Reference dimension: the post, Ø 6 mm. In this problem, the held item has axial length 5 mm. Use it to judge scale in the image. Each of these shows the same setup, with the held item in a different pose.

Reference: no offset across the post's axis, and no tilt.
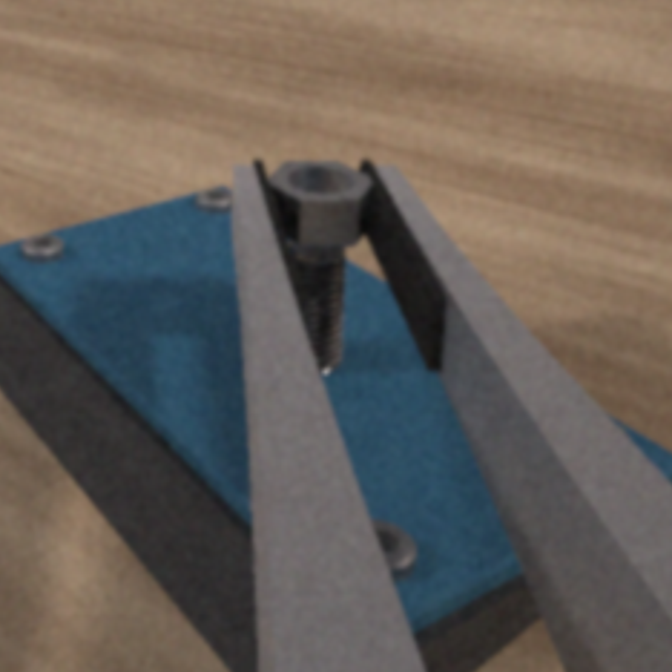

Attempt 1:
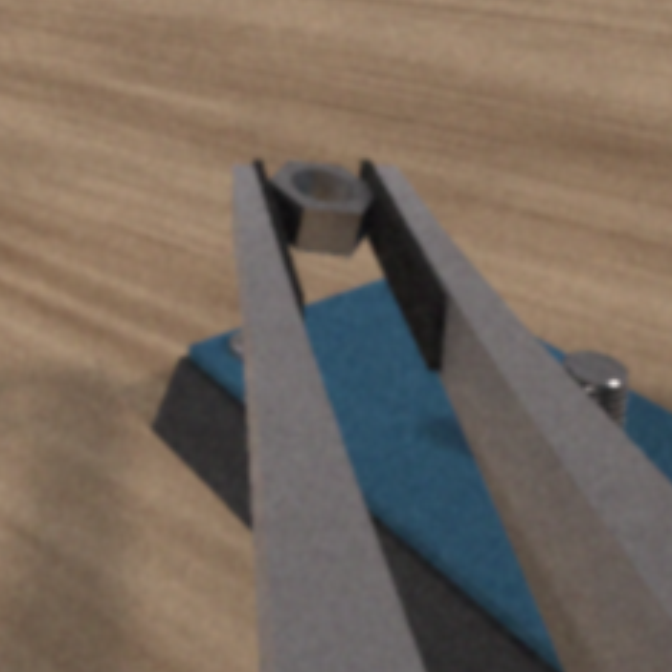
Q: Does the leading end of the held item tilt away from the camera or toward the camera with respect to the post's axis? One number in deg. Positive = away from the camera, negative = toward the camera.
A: 2.7

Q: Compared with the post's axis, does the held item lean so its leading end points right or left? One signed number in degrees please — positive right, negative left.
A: -9.0

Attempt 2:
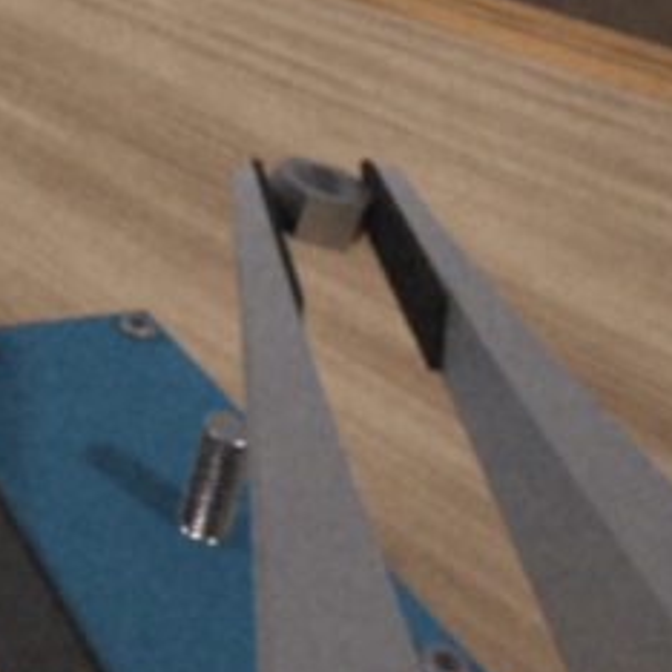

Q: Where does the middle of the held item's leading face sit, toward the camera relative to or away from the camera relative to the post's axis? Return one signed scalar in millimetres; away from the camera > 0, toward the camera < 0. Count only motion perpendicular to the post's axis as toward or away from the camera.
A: -1.3

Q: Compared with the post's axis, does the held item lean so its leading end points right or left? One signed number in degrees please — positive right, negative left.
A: -1.5

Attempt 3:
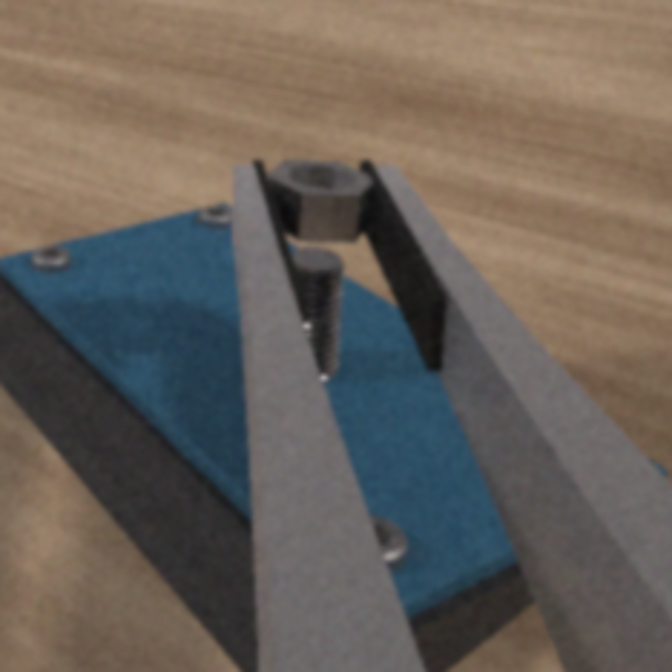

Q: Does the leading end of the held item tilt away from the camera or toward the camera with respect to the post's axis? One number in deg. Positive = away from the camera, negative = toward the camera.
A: -2.1

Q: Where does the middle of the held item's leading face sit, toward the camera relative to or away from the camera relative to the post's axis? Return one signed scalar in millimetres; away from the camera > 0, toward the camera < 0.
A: -5.3

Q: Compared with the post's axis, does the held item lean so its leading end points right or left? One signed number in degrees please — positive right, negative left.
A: -1.1

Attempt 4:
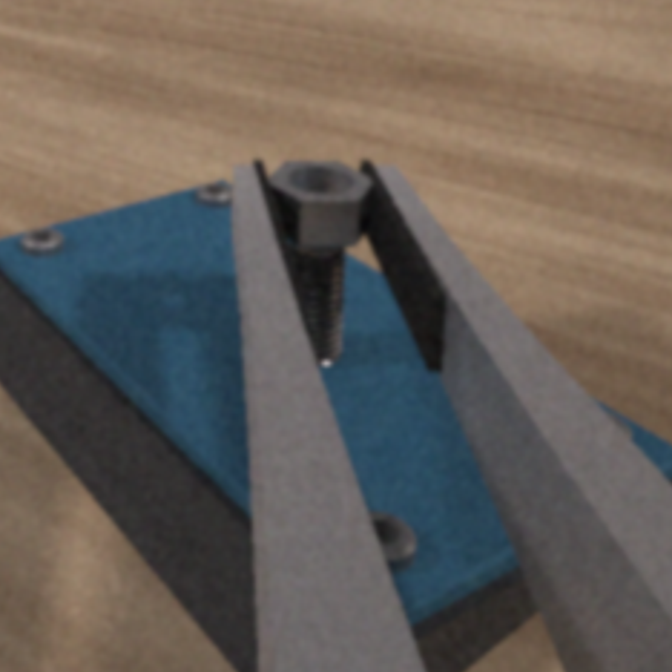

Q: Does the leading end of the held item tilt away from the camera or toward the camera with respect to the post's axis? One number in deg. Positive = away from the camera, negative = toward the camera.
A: 0.0

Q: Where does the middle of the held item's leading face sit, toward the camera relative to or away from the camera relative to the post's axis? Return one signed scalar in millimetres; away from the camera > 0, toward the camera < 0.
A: 0.0

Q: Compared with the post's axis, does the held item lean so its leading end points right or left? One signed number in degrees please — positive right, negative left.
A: 0.0

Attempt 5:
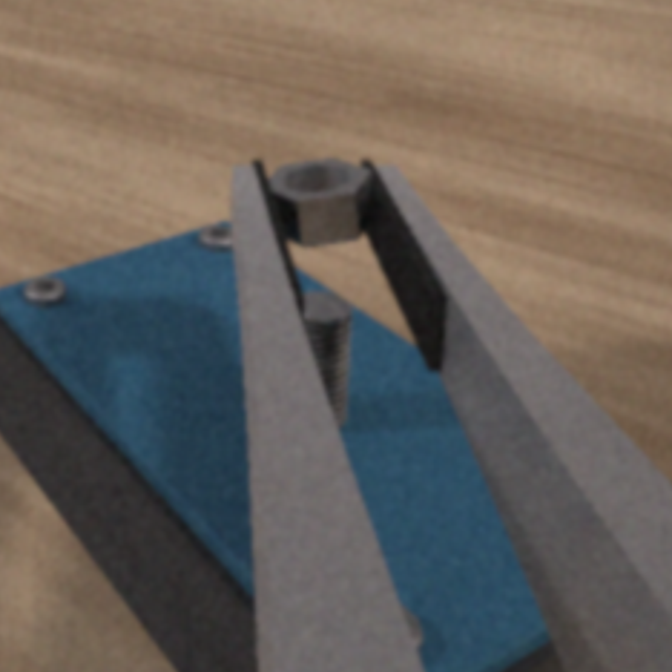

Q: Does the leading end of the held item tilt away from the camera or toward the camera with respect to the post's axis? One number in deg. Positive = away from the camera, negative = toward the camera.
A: -1.3

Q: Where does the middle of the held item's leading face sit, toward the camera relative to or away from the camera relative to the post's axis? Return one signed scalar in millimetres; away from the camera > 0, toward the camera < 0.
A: 2.4

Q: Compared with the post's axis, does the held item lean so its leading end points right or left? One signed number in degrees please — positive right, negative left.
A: 8.5

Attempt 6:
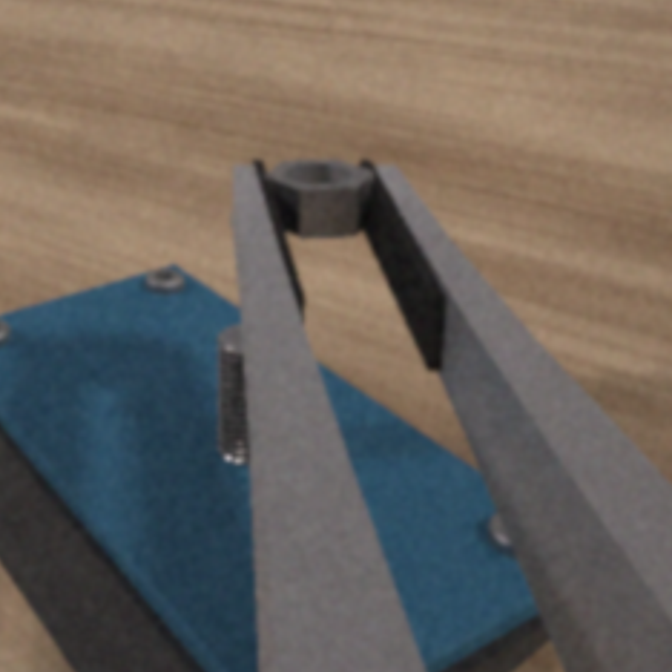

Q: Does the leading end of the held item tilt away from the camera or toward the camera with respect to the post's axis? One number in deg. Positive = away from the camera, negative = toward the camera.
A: -3.4

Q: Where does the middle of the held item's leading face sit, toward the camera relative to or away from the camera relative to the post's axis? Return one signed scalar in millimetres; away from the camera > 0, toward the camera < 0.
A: 1.5

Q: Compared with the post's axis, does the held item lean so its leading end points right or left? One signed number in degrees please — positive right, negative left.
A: 1.6

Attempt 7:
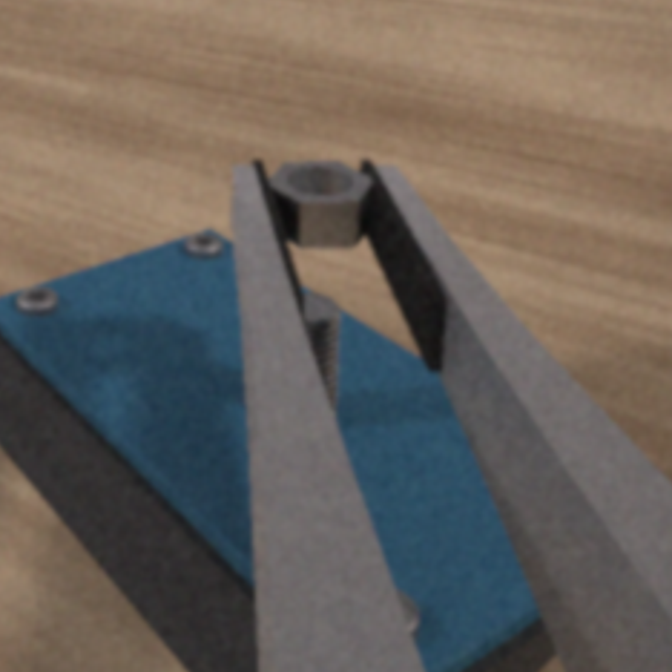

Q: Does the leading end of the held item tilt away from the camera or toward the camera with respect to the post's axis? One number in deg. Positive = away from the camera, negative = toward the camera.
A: 0.8

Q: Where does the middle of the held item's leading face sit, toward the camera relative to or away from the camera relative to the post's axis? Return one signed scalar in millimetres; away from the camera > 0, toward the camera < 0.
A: -1.1

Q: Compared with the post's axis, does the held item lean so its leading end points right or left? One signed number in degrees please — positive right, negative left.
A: 0.7
